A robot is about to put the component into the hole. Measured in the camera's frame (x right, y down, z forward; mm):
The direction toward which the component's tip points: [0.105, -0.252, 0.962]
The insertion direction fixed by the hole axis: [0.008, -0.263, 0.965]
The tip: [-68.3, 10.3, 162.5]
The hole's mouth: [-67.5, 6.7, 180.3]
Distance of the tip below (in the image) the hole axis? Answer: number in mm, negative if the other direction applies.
-1.2
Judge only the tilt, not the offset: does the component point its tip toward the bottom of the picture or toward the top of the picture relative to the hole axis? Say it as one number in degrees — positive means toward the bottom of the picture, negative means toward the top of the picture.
1
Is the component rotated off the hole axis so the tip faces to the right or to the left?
right
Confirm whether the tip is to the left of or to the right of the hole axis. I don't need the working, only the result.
left
